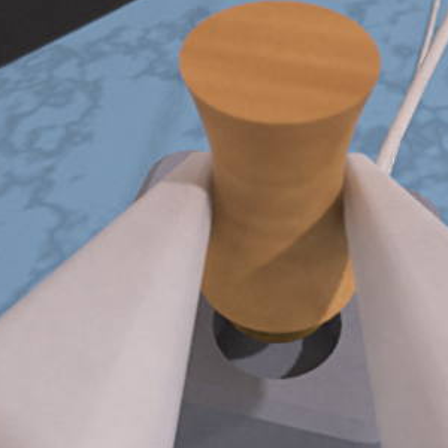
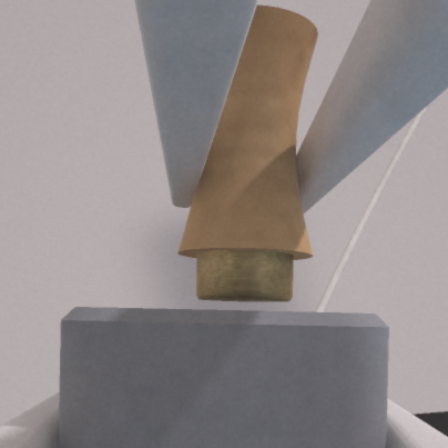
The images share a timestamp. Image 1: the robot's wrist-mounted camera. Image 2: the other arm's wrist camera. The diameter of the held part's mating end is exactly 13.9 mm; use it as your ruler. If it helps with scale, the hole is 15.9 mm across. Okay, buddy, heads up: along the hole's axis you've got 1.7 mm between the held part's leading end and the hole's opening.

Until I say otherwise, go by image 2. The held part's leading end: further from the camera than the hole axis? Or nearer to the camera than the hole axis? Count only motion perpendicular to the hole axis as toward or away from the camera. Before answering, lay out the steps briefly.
Image 2: leading end at (244, 300), hole at (248, 311)
Image 1: leading end at (277, 296), hole at (277, 320)
Let g be the gap along the axis, d the offset away from image 2's camera, and s the offset to the right in image 2
s ≈ -0.6 mm
In image 2 it looks 1.7 mm out along the axis: 1.0 g - 0.02 d = 1.7
In image 1 it looks 2.8 mm out along the axis: 0.57 g + 0.79 d - 0.22 s = 2.8
Solving: g = 1.7 mm, d = 2.1 mm
Answer: further

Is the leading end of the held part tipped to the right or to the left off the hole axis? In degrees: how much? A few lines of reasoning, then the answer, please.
Leading end at (244, 300)
30 mm back along its center line: (248, 91)
If it were straight, that would be at (248, 91)
The difference has a component of 0.0 px to the left
At about 6.93 px/mm, that's 0.0 / 6.93 = 0.0 mm
Its back end leans asin(0.0 / 30) = 0° that way
Answer: 0°

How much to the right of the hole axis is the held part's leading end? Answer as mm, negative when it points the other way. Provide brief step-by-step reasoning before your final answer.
Leading end at (244, 300), hole at (248, 311)
Gap along the axis ≈ 1.7 mm
Pushed straight in, it lands at (244, 312)
Its miss has a component of 4.5 px to the left
Scale that way ≈ 7.0 px/mm
Offset = 4.5 / 7.0 = 0.6 mm
Answer: -0.6
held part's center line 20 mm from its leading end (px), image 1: (278, 185)
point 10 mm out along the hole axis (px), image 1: (277, 269)
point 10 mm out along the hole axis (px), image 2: (250, 240)
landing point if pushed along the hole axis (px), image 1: (276, 305)

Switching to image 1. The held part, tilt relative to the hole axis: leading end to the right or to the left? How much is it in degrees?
0°
